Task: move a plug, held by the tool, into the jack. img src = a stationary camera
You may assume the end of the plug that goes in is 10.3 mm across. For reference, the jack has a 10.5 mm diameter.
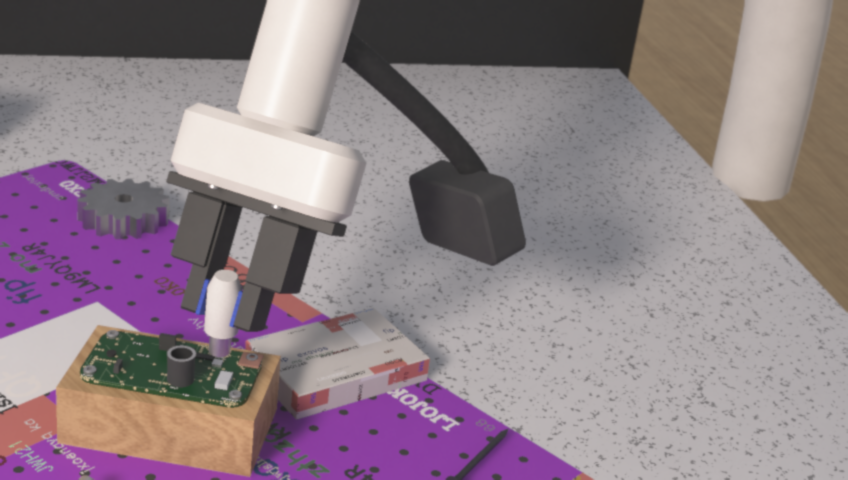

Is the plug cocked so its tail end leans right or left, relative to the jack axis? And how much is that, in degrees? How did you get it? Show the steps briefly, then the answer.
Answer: Tip at (219, 353)
30 mm back along its center line: (224, 300)
If it were straight, that would be at (221, 299)
The difference has a component of 2.2 px right
At about 2.17 px/mm, that's 2.2 / 2.17 = 1.0 mm
Its tail end leans asin(1.0 / 30) = 2° that way, so its tip points left
Final answer: 2° right
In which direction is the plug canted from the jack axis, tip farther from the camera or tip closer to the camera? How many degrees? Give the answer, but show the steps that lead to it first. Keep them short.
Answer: If it were straight, the plug would be seen about 56° from end-on
It's seen about 55° from end-on
Its tail end leans 56 - 55 = 1° closer to the camera, so its tip points farther from the camera
Final answer: 1° farther
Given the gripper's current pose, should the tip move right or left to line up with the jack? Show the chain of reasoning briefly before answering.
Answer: Tip at (219, 353), jack at (181, 353)
Gap along the axis ≈ 1.5 mm
Pushed straight in, it lands at (219, 355)
Its miss has a component of 37.6 px right
Scale that way ≈ 2.13 px/mm
Offset = 37.6 / 2.13 = 17.7 mm
Final answer: left
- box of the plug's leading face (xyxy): [211, 349, 226, 357]
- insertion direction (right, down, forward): [-0.12, 0.87, 0.47]
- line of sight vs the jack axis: 56°
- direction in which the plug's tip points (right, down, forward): [-0.15, 0.86, 0.49]
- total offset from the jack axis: 17.7 mm
